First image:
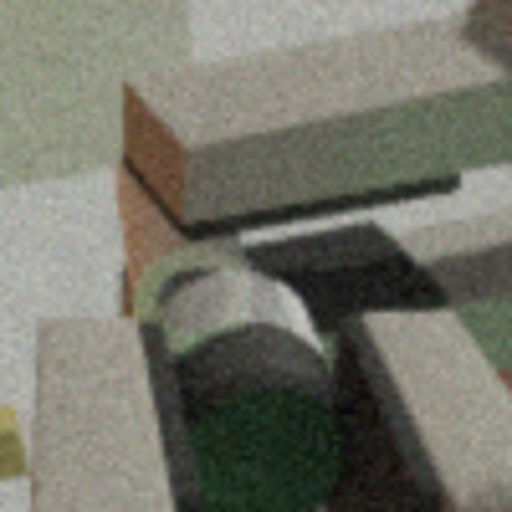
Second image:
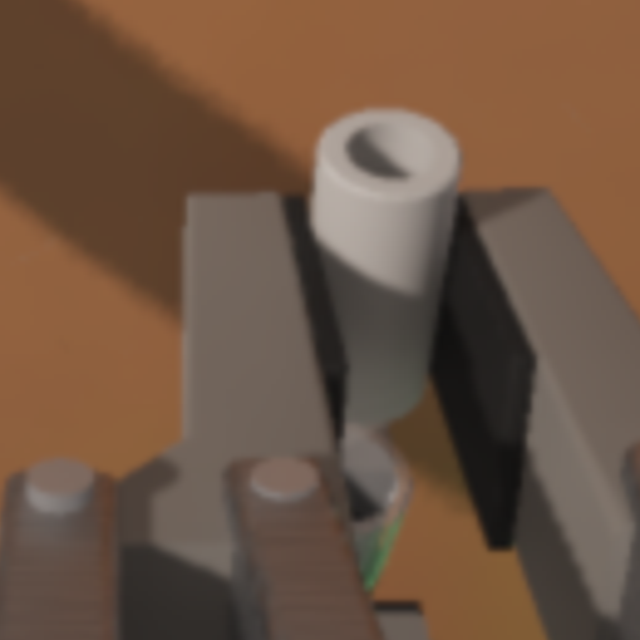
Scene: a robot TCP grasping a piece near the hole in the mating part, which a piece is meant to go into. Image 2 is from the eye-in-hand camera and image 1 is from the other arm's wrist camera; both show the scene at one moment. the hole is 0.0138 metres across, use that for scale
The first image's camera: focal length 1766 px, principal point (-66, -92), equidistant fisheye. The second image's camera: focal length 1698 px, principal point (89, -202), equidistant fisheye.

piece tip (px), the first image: (193, 300)
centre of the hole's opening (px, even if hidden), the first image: (229, 348)
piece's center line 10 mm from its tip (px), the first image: (184, 255)
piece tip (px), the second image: (360, 377)
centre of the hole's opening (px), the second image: (335, 473)
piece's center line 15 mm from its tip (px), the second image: (375, 270)
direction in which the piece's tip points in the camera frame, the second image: [0.00, 0.89, 0.45]
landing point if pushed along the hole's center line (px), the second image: (333, 458)
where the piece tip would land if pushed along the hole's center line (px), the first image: (207, 349)
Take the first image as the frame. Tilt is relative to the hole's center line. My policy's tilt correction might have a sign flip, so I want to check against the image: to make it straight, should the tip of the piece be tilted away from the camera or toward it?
The tip should be tilted toward the camera.
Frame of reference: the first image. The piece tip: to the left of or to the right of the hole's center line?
left
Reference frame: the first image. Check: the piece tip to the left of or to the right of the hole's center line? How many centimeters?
0.22 cm left
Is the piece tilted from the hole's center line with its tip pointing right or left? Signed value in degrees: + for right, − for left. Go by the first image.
-2
